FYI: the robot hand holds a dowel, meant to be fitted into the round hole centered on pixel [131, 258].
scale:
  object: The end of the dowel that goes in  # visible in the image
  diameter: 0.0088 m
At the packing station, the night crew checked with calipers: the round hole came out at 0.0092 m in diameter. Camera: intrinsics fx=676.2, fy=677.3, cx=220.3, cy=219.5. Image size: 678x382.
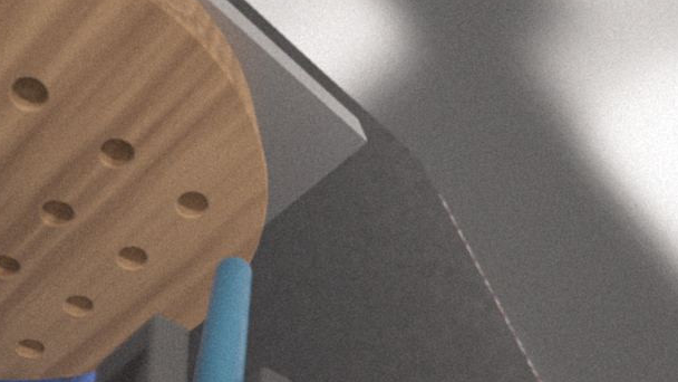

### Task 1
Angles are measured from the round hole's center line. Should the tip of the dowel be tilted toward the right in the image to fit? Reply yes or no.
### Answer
no

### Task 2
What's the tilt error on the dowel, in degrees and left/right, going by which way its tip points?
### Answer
9.0° right

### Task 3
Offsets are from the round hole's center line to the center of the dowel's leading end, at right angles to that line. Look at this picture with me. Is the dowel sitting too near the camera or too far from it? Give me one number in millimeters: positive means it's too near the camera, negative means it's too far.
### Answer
+38 mm

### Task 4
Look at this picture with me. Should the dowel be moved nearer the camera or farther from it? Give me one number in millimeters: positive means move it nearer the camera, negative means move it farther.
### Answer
-38 mm

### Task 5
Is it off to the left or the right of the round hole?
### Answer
right

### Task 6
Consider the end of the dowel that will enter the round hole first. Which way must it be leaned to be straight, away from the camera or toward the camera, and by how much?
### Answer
Toward the camera, 18.4°

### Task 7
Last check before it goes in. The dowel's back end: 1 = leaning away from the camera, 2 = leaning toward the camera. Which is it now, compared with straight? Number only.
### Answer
2

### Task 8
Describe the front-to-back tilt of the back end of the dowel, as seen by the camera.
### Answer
Leaning toward the camera
